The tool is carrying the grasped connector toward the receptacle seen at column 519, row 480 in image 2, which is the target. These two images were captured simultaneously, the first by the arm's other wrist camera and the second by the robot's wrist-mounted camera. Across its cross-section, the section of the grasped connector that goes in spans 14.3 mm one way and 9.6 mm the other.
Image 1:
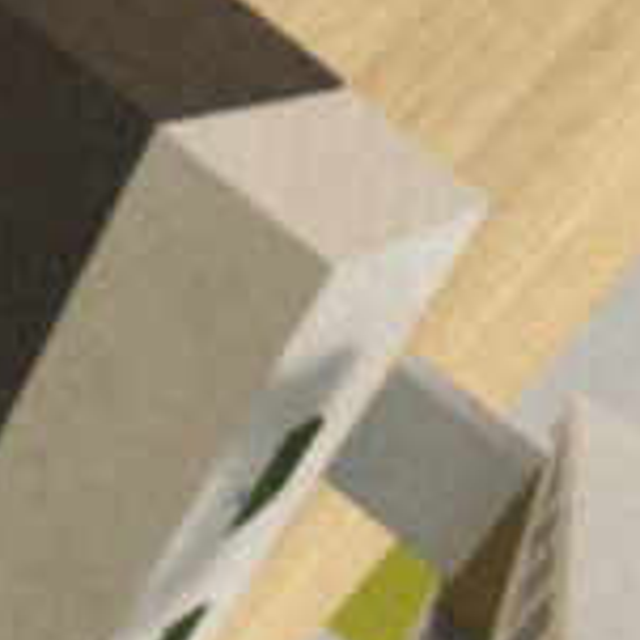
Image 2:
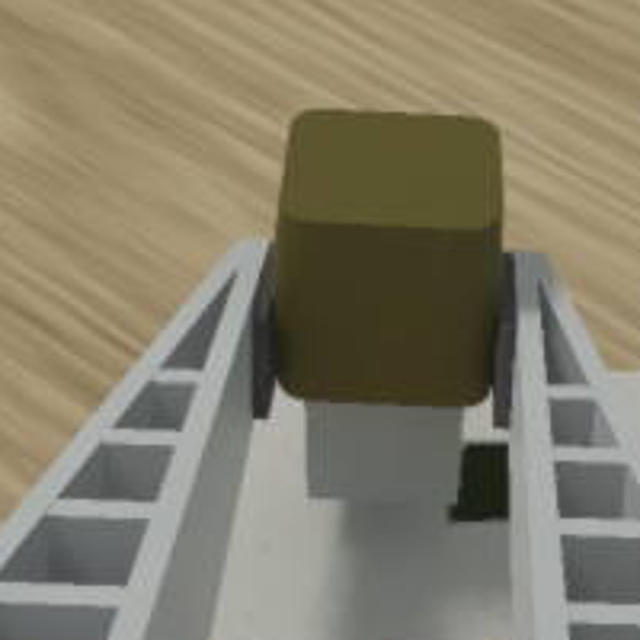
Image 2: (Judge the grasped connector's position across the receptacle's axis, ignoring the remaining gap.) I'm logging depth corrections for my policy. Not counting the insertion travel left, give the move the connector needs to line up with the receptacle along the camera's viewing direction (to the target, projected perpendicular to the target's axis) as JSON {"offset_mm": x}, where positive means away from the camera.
{"offset_mm": 3.3}
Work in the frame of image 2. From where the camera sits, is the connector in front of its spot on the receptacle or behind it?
in front
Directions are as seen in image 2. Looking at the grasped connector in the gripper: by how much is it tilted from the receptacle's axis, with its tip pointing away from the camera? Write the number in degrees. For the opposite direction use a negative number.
0.0
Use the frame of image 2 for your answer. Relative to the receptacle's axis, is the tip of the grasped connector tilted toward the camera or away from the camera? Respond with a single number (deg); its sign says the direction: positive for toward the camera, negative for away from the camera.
0.0
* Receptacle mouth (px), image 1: [280, 470]
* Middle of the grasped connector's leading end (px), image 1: [376, 410]
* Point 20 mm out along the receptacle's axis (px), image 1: [431, 591]
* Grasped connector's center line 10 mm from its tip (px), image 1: [456, 474]
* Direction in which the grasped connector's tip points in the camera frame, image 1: [-0.78, -0.63, 0.03]
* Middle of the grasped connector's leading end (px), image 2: [384, 463]
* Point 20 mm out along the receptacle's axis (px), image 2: [533, 344]
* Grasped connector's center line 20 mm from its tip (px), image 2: [388, 320]
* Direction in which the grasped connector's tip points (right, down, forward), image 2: [-0.07, 0.72, 0.69]
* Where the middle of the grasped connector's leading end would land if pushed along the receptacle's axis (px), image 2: [384, 499]
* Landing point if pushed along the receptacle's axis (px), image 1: [333, 375]
